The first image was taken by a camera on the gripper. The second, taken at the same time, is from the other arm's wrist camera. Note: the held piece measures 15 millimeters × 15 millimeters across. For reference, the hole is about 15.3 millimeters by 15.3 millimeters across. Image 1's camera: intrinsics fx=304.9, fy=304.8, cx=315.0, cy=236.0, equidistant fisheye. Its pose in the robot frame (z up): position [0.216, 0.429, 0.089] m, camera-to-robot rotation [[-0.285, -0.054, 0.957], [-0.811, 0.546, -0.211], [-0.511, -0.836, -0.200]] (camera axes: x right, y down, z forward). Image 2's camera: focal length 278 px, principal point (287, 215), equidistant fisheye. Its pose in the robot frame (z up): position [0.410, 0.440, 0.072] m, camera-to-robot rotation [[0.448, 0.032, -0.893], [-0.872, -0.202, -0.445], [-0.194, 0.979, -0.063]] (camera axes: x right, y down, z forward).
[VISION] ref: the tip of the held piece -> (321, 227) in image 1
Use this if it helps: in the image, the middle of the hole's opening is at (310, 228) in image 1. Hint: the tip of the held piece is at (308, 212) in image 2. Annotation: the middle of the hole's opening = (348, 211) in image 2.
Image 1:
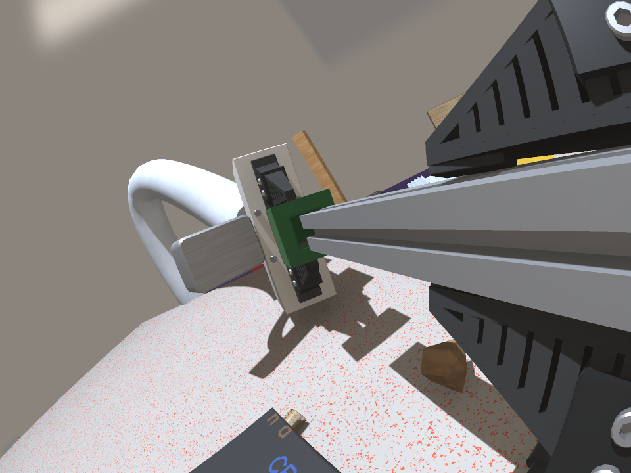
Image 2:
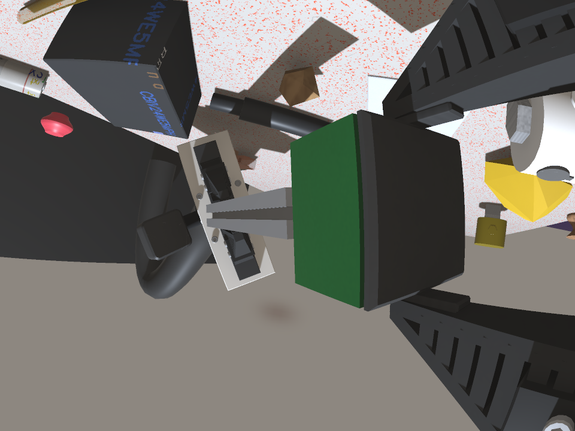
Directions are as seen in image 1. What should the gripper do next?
It's lined up and straight, so guide it straight in.
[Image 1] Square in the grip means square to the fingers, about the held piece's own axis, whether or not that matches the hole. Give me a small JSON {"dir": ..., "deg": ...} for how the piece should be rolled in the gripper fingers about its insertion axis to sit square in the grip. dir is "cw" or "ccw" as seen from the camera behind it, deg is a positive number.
{"dir": "cw", "deg": 17.8}
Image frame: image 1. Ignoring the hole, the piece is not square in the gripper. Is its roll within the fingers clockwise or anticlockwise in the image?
Anticlockwise
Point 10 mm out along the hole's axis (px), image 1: (316, 227)
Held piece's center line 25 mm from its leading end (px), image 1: (341, 227)
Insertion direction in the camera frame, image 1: [-0.26, -0.02, 0.97]
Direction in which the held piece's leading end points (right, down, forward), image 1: [-0.26, -0.02, 0.97]
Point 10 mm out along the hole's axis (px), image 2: (324, 211)
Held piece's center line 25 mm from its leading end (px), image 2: (273, 213)
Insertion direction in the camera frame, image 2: [0.46, -0.01, -0.89]
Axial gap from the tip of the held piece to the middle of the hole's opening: 18.4 mm
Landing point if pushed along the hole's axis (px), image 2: (348, 211)
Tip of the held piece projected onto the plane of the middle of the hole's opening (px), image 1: (310, 227)
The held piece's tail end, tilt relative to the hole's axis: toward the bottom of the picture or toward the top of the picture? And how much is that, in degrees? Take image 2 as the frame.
0.2° up
